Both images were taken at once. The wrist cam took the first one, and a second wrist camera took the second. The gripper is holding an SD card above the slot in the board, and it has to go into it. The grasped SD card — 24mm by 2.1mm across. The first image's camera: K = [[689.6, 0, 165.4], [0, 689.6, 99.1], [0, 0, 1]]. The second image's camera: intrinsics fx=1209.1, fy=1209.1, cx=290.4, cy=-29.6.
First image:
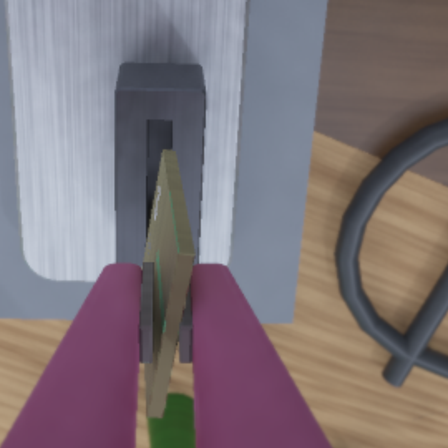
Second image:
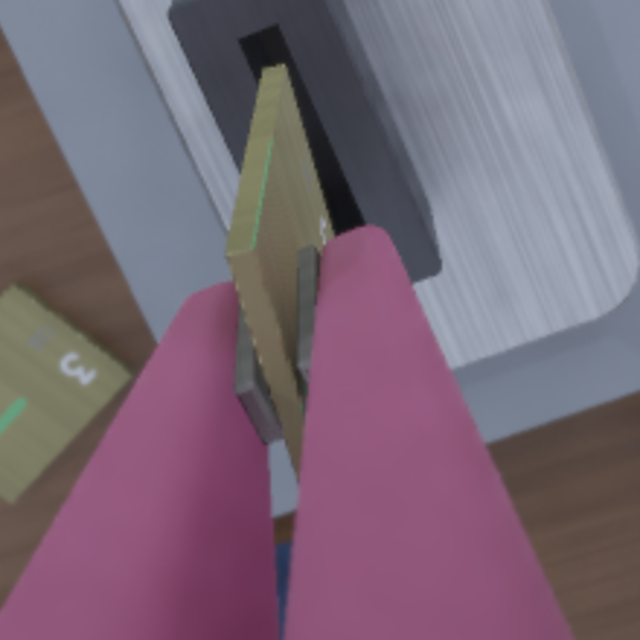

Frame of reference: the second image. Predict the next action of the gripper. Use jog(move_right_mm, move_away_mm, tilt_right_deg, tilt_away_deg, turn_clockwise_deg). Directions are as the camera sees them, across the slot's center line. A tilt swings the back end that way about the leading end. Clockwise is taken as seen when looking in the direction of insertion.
jog(0.0, 0.3, 2, -4, -8)
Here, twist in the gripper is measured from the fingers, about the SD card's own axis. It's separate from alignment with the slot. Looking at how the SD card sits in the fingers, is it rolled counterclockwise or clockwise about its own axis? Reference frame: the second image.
clockwise
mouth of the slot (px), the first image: (158, 187)
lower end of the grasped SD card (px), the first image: (157, 215)
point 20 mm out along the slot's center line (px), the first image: (157, 251)
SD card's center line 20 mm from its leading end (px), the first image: (164, 284)
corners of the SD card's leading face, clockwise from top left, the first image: (162, 148), (175, 150), (152, 278), (140, 277)
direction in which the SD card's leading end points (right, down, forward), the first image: [-0.06, -0.31, 0.95]
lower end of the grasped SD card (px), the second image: (307, 179)
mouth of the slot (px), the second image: (308, 145)
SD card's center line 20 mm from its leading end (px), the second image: (295, 300)
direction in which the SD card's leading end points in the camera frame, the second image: [0.06, -0.31, 0.95]
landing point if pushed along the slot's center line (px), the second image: (308, 142)
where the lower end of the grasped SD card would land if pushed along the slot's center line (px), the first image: (157, 189)
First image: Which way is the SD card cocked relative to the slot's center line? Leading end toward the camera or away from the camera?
away
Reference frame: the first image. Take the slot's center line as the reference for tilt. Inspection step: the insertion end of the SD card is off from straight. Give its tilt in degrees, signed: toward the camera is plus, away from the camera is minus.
-3°
